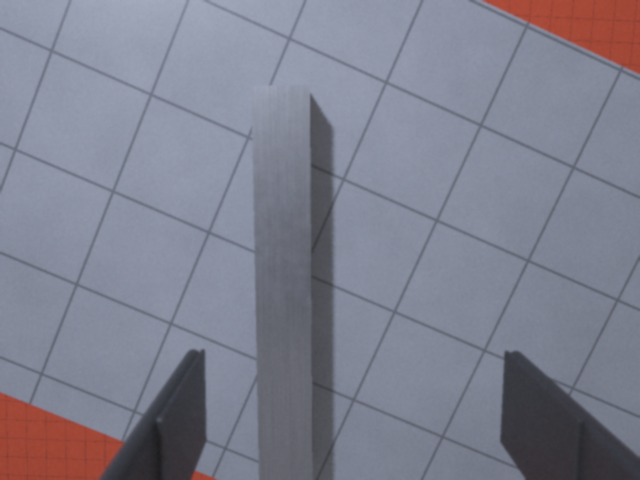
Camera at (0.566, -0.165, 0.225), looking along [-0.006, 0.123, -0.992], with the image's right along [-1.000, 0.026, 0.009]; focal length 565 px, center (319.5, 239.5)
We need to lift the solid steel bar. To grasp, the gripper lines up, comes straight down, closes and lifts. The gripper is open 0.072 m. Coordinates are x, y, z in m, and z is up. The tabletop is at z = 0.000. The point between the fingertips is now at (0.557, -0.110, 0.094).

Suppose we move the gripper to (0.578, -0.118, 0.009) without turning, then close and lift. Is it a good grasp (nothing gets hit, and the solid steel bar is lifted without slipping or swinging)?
Yes.

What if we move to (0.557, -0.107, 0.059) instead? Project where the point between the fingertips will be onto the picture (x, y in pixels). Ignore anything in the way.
(346, 360)

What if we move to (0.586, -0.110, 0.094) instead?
(235, 399)

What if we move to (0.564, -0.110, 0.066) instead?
(324, 359)

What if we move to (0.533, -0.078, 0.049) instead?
(421, 435)

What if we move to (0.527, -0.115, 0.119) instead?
(515, 418)

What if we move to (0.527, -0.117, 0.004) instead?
(413, 290)

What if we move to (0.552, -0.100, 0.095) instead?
(377, 439)
